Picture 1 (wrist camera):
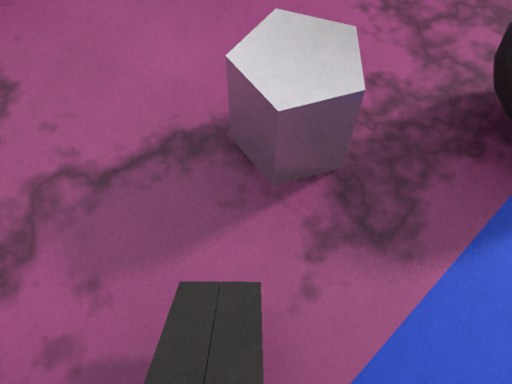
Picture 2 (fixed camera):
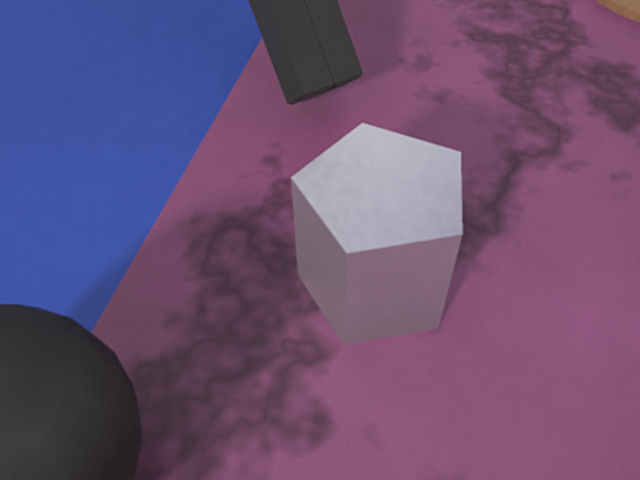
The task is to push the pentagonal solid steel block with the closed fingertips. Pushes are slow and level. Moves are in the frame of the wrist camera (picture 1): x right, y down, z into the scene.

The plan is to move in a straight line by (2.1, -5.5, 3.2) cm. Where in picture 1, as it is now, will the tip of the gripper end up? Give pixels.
(283, 144)

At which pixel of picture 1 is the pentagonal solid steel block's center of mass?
(294, 101)

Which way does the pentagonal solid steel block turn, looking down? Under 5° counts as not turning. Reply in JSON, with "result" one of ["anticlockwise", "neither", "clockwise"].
{"result": "neither"}

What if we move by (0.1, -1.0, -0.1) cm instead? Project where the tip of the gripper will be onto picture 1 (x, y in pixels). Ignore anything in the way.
(224, 281)

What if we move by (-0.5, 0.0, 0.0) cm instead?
(205, 312)

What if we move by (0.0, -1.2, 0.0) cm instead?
(220, 274)
